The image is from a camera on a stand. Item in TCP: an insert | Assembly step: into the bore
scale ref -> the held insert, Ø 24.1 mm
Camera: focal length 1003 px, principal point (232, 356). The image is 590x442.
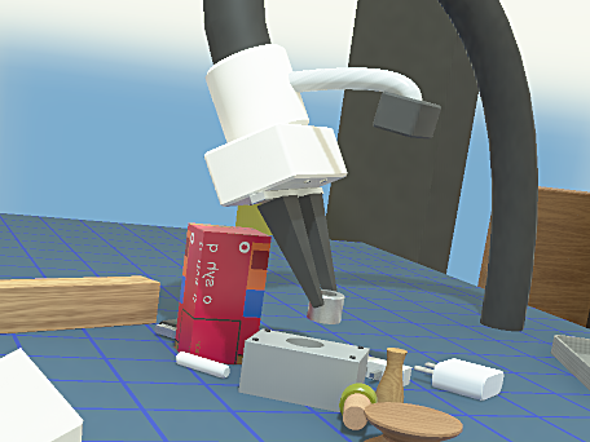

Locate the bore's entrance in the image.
(305, 342)

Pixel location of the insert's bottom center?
(323, 319)

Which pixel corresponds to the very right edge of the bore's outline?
(324, 345)

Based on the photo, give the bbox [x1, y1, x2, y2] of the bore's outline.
[286, 337, 324, 347]

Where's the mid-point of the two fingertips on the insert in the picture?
(326, 304)

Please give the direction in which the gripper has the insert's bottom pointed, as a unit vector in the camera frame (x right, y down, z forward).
[-0.13, 0.95, 0.30]

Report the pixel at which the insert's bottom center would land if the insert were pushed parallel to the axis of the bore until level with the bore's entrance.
(321, 332)

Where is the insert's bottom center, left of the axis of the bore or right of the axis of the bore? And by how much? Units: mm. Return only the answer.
10.3 mm right

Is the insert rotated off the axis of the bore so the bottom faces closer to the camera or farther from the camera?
Farther

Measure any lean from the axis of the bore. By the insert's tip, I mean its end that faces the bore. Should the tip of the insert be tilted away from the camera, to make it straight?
No

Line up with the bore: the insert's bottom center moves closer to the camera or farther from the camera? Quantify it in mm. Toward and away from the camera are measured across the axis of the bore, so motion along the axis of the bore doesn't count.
Unclear from this view: probably between 44.0 mm closer and 27.0 mm closer. A closer look or another angle would help.
